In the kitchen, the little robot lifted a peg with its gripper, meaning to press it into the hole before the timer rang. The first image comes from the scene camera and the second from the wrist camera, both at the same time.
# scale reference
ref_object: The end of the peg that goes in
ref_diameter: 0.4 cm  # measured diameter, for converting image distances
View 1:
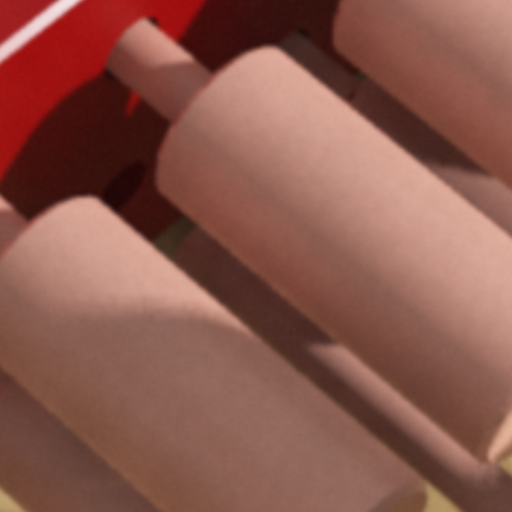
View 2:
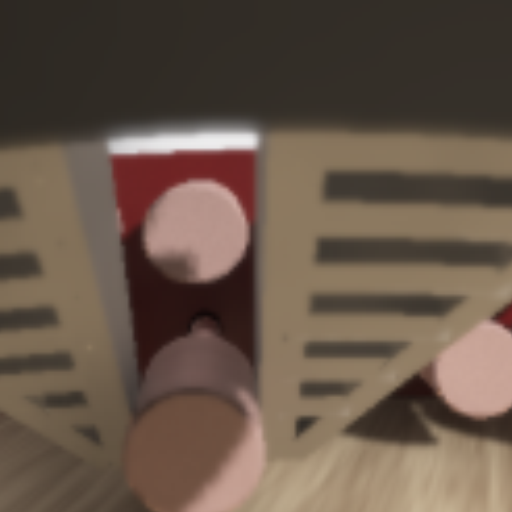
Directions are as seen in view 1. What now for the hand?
It's lined up and straight, so push it straight in.
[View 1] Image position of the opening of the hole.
[121, 189]
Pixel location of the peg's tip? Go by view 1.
[193, 244]
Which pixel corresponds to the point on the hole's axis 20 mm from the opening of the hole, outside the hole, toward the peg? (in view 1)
[331, 367]
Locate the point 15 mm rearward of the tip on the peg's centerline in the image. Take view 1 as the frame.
[353, 379]
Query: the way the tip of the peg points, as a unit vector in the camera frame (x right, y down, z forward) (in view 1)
[-0.69, -0.64, 0.33]
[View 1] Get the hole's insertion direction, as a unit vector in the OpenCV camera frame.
[-0.69, -0.65, 0.33]
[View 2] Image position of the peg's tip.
[205, 330]
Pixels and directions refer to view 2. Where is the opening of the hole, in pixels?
[205, 326]
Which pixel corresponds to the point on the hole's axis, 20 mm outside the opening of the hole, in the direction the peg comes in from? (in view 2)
[202, 349]
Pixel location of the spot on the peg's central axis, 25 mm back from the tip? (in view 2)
[202, 362]
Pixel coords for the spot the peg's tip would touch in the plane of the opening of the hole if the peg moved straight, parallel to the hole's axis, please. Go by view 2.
[206, 323]
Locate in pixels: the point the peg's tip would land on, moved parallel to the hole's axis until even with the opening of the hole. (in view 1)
[123, 184]
